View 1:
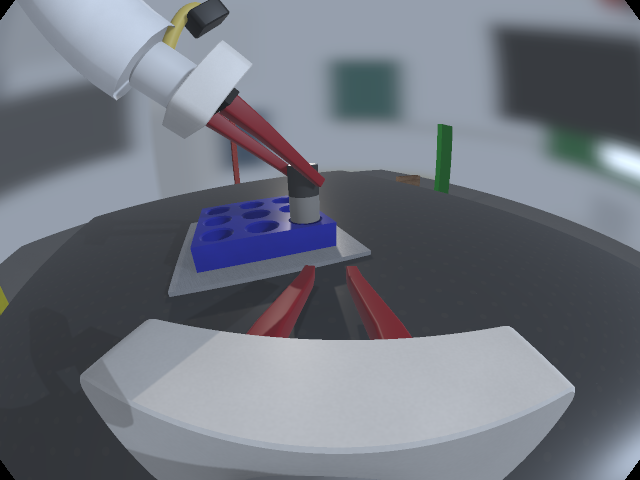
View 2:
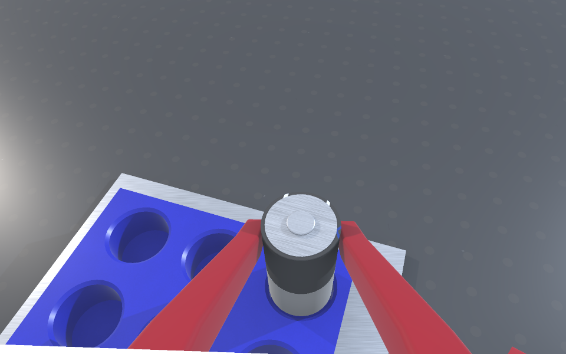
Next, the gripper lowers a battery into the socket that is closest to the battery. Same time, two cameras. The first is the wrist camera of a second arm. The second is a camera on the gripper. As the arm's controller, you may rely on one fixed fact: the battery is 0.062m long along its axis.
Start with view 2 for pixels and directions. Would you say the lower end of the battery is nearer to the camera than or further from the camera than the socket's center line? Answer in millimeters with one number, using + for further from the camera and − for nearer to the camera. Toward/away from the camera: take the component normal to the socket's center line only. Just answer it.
-0.4
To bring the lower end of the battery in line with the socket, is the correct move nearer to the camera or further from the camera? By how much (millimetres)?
0.4 mm further
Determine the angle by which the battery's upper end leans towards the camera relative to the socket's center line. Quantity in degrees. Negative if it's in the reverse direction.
0
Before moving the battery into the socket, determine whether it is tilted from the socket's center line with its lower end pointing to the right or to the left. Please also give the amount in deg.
0°
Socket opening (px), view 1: (305, 219)
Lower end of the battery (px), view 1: (305, 218)
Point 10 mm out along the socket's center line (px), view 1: (305, 210)
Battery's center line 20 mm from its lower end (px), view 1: (304, 201)
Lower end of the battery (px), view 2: (300, 285)
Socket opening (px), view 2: (301, 284)
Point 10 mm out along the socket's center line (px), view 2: (301, 276)
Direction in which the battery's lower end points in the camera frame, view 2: [0.03, 0.62, 0.78]
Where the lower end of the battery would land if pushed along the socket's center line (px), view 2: (300, 285)
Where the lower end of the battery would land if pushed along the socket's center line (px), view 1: (305, 219)
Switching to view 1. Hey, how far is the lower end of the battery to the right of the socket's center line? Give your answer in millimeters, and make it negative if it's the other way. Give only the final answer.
-0.4
